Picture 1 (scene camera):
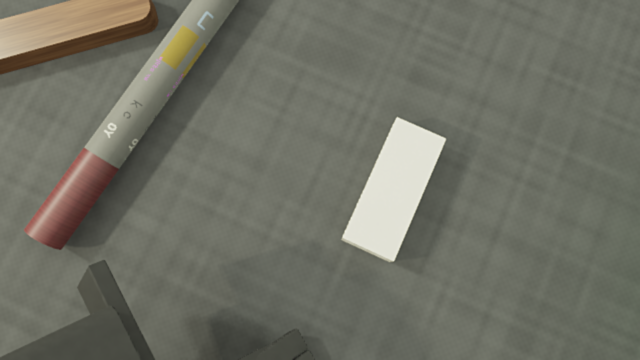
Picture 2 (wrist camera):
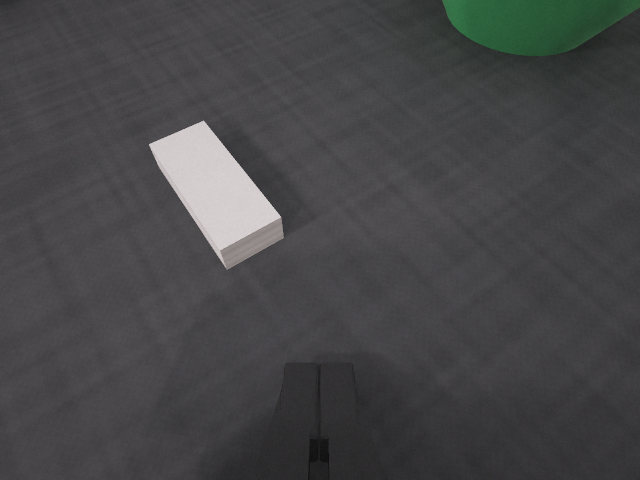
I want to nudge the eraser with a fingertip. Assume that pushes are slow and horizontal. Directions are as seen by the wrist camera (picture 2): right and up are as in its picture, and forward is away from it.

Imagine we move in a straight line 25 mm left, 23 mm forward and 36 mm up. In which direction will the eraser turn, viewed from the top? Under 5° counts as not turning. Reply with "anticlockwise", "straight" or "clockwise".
straight

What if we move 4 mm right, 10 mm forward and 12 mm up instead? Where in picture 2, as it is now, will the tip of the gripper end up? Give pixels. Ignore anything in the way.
(331, 322)

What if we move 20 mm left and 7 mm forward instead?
(248, 365)
